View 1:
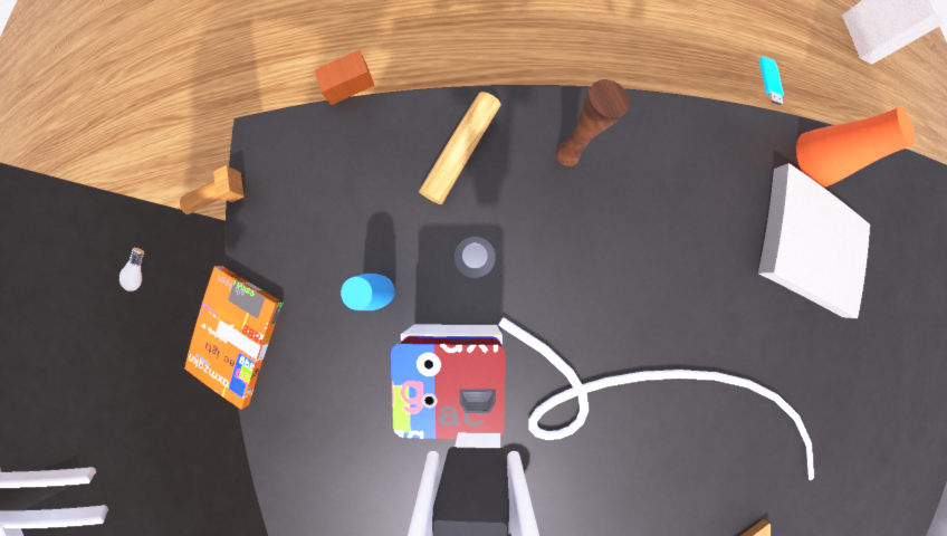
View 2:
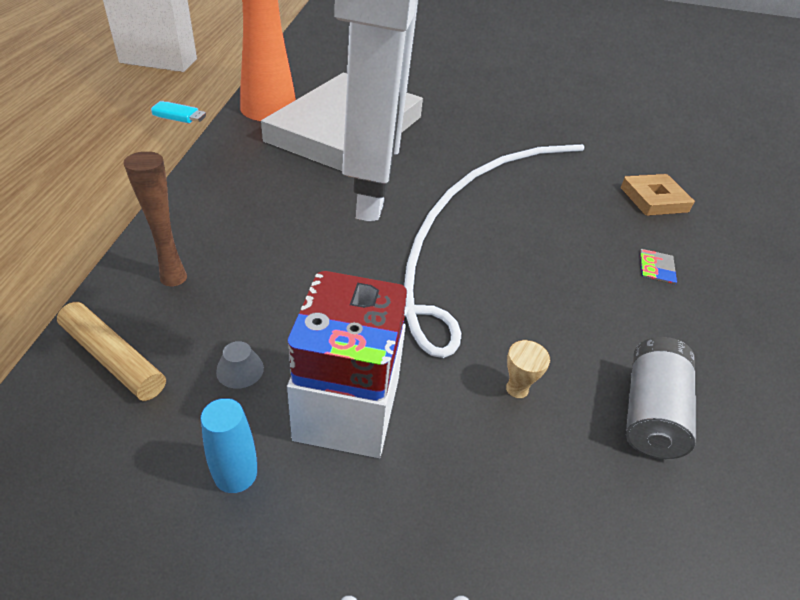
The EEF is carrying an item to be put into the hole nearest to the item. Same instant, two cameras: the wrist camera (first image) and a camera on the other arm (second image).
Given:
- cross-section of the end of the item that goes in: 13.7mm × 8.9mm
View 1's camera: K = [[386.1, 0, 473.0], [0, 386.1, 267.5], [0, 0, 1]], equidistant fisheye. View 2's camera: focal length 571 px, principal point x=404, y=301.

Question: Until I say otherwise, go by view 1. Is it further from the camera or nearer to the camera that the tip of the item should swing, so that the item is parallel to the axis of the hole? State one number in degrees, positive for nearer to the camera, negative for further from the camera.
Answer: -2.3
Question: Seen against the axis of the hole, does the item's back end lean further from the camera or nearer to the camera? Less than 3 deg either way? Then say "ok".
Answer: ok
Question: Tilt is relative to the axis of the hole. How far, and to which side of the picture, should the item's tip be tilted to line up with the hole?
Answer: 3.1° to the left
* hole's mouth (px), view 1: x=477, y=401
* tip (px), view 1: x=479, y=444
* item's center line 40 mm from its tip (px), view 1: x=471, y=516
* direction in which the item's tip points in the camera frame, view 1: [0.05, -0.01, 1.00]
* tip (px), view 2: x=369, y=210
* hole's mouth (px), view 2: x=365, y=295
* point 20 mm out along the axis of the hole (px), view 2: x=367, y=263
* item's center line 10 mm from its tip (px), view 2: x=371, y=191
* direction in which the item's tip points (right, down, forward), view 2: [-0.12, 0.67, 0.73]
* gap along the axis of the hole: 48.3 mm
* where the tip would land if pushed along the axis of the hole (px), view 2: x=365, y=295
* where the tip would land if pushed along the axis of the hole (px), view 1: x=477, y=401
